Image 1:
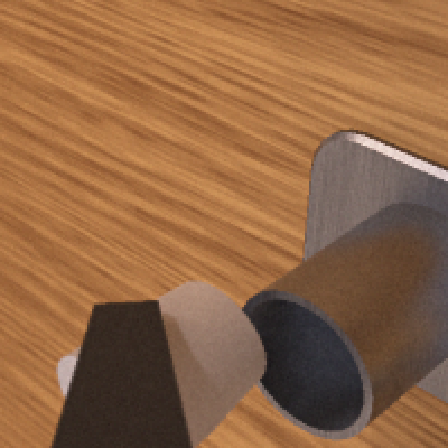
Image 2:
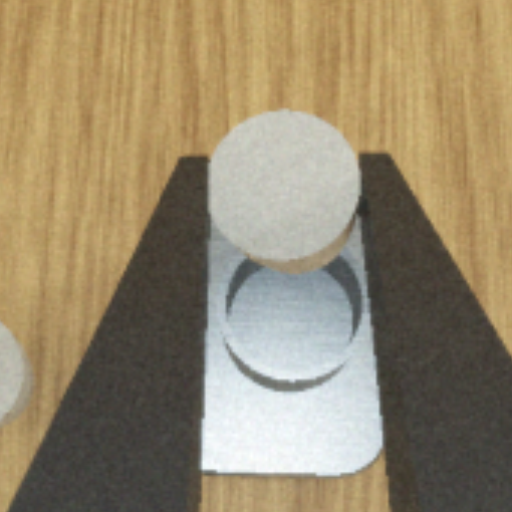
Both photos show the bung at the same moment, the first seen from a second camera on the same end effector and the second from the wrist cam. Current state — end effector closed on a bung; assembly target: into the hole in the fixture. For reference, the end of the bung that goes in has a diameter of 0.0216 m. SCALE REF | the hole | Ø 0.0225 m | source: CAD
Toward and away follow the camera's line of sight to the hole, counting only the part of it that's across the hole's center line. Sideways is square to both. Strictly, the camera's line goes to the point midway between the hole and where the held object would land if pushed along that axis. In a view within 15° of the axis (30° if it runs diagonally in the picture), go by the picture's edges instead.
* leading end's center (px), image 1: [220, 332]
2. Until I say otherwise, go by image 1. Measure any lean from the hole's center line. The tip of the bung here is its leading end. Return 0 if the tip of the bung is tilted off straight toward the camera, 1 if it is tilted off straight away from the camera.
0
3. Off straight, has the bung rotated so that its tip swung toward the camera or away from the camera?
Toward the camera
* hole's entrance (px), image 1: [301, 366]
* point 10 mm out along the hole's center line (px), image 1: [256, 401]
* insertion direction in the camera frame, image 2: [0.05, 0.41, 0.91]
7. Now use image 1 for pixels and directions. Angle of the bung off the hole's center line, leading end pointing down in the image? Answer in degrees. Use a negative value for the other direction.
-3
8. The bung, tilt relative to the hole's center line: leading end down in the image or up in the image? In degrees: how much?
3 deg up
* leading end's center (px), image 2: [295, 217]
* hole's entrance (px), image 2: [294, 303]
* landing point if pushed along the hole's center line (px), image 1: [231, 324]
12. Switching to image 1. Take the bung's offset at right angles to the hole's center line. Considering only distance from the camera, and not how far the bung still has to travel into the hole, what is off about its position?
It is too far from the camera
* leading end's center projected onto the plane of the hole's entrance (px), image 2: [295, 220]
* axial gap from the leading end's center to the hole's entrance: 2.5 mm
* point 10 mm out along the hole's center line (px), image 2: [296, 295]
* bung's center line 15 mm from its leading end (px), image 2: [287, 197]
